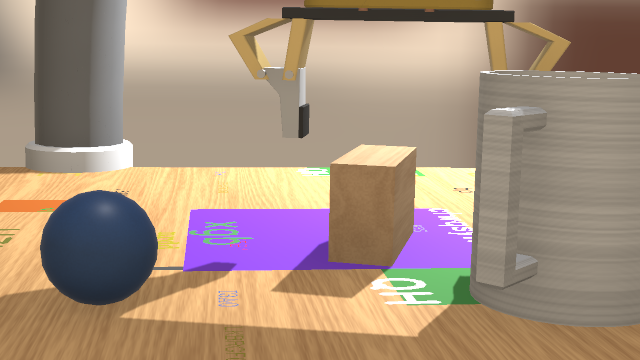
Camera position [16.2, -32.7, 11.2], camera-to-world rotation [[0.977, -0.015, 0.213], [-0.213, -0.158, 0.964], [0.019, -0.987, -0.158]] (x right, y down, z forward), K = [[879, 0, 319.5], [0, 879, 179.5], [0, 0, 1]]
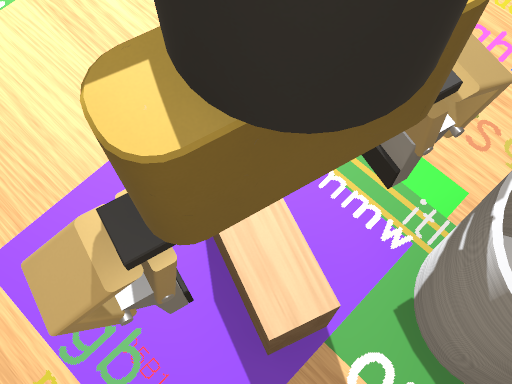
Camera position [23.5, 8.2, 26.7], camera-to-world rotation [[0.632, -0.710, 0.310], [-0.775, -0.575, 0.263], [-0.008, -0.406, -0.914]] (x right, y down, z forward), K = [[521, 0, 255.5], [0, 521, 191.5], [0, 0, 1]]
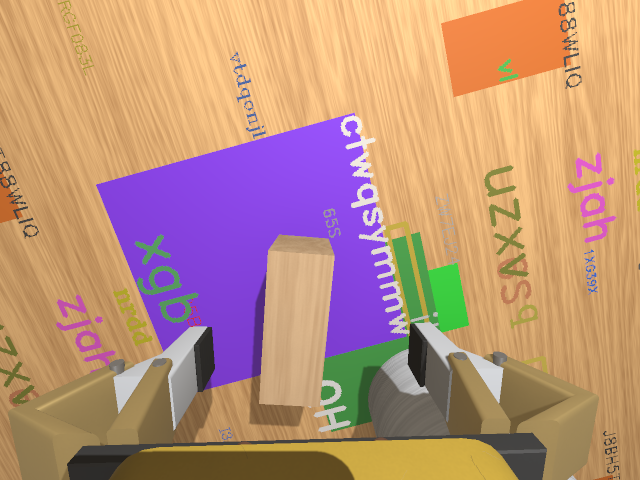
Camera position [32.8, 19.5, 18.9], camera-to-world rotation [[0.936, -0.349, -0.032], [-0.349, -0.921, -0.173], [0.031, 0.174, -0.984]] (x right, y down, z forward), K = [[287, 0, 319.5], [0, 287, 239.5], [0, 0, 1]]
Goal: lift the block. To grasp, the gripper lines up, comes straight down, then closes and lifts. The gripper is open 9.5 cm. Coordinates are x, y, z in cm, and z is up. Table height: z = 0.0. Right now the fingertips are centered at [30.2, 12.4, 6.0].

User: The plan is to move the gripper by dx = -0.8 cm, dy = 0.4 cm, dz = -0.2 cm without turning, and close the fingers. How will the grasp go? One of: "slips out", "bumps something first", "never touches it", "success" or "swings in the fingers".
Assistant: never touches it

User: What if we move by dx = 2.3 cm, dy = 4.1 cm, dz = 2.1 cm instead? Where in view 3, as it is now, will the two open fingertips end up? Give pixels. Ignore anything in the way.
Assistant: [207, 264] and [450, 261]

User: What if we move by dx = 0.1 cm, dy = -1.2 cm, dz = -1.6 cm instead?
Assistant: [233, 349] and [405, 346]

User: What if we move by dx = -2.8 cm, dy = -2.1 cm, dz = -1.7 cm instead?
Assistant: [193, 379] and [362, 376]

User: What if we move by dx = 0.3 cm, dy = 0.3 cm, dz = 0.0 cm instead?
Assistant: [217, 339] and [412, 335]

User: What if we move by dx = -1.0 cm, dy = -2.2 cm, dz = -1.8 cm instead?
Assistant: [224, 370] and [392, 366]

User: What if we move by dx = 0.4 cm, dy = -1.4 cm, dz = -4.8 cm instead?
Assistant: [253, 324] and [396, 321]

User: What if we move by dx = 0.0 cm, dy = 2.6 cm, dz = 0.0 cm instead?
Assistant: [191, 299] and [392, 296]
